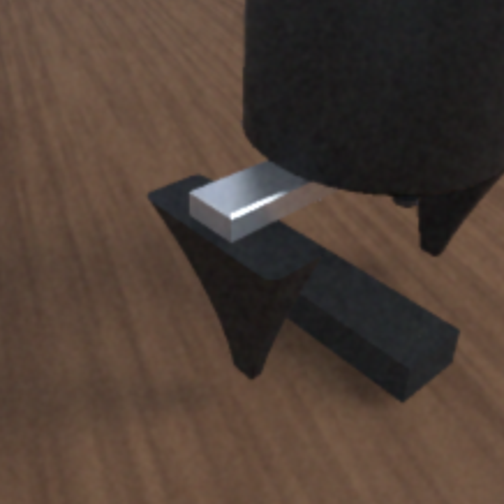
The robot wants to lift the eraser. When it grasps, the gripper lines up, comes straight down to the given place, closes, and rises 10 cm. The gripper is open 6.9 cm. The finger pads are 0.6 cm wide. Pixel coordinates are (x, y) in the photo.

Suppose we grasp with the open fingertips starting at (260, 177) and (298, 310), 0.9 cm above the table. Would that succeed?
No
